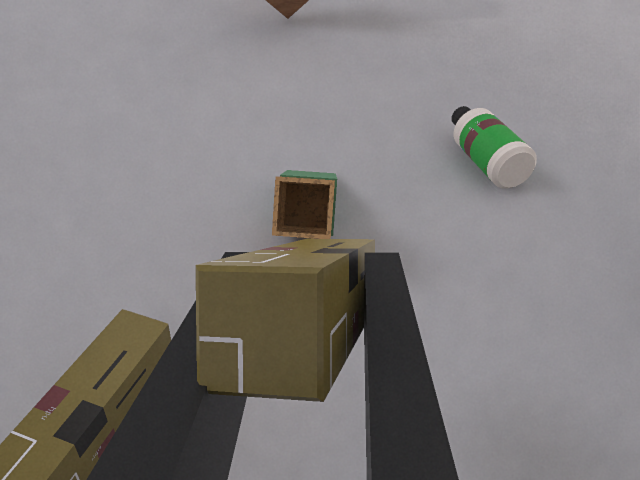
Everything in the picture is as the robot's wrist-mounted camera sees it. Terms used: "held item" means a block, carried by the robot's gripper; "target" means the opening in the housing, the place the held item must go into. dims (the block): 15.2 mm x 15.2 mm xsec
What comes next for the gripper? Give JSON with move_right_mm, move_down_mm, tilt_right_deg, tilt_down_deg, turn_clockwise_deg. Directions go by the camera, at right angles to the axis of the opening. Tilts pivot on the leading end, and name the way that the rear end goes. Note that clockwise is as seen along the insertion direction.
{"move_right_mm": -10.4, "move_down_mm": -13.0, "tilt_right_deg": 11, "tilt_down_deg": 2, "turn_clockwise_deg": 4}
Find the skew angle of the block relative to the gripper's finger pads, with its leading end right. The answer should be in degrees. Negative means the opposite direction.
7
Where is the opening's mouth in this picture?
(303, 208)
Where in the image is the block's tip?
(340, 272)
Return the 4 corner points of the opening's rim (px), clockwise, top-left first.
(279, 181), (330, 184), (326, 234), (276, 231)
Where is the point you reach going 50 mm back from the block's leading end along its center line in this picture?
(281, 315)
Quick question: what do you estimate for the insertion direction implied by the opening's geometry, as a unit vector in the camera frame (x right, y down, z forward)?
[0.01, -0.08, 1.00]
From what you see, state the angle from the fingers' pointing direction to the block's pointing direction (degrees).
25 degrees
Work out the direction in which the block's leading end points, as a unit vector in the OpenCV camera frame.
[0.20, -0.05, 0.98]
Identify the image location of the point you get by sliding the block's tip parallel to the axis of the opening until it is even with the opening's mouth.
(335, 248)
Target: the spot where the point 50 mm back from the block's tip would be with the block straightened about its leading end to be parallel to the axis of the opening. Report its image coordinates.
(353, 328)
